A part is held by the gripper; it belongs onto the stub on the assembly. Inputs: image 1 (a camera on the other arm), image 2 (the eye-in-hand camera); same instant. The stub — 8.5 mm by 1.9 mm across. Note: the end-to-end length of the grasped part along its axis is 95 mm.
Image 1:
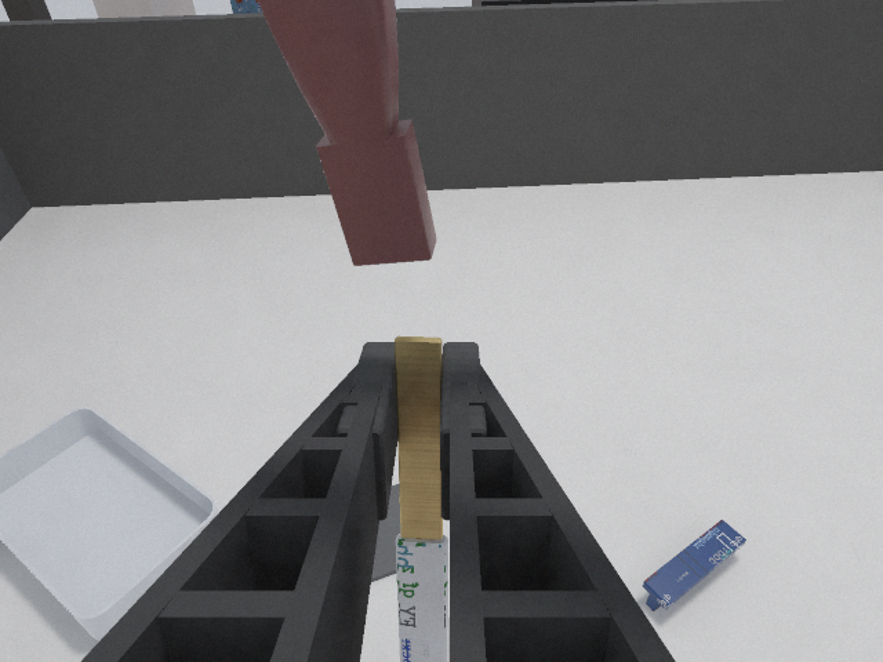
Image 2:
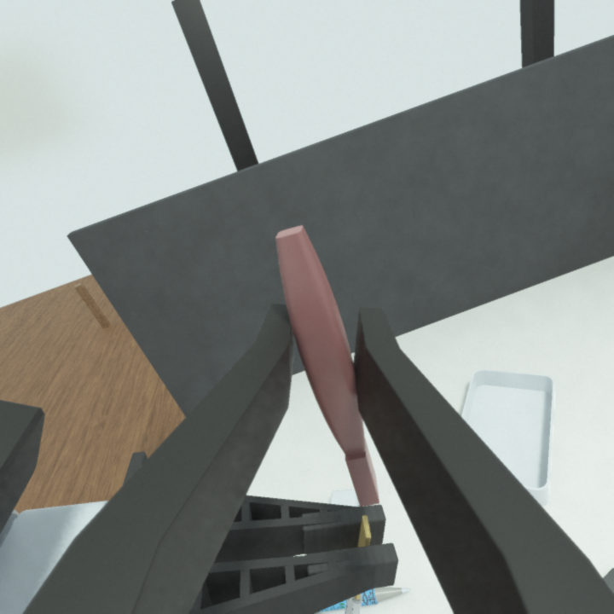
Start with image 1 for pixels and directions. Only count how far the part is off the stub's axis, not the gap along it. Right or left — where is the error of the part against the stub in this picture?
Left

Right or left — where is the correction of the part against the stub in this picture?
Right

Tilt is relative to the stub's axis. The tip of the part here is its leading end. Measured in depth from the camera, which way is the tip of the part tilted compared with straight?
Away from the camera

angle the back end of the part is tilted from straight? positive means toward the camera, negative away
+16°

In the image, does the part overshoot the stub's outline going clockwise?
Yes.

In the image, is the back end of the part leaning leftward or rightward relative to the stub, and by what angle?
Leftward, 11°
